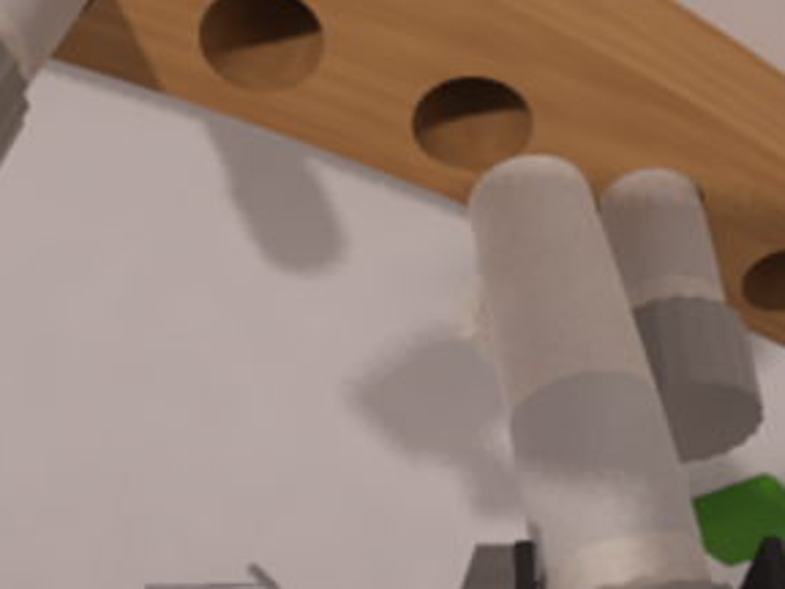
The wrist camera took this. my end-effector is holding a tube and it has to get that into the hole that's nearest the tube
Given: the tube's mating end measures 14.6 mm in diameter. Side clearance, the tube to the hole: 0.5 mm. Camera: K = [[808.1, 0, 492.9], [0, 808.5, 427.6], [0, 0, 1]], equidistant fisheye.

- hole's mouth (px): (472, 125)
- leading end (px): (527, 198)
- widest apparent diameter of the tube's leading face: 109 px
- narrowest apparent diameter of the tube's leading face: 81 px
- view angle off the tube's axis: 42°
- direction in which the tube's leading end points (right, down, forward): [-0.14, -0.83, 0.55]
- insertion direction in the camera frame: [-0.01, -0.85, 0.52]
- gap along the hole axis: 12 mm
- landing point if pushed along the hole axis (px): (524, 137)
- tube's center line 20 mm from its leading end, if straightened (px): (534, 327)

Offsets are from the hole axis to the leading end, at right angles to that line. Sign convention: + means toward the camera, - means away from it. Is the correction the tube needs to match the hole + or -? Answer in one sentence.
The correction is +.

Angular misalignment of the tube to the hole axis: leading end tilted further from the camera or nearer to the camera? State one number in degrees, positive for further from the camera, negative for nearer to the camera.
+2

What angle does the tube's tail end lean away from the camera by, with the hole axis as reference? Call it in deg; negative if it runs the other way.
-2

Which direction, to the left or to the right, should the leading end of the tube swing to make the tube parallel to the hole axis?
right

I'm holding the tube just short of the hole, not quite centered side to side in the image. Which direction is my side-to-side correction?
Leftward.
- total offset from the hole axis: 7 mm
